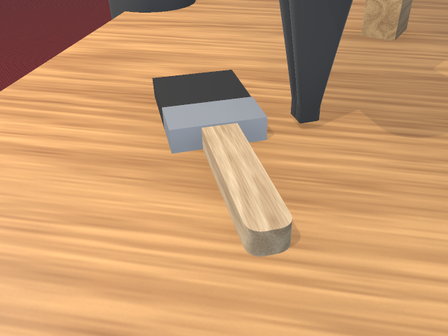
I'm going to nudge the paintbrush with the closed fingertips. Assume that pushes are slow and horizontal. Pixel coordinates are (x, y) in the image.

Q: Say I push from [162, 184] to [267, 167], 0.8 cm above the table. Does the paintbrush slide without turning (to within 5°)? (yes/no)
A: no

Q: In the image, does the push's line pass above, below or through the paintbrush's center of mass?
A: Below it

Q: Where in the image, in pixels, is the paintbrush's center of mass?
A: [216, 128]

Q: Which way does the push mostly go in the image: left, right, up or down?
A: right
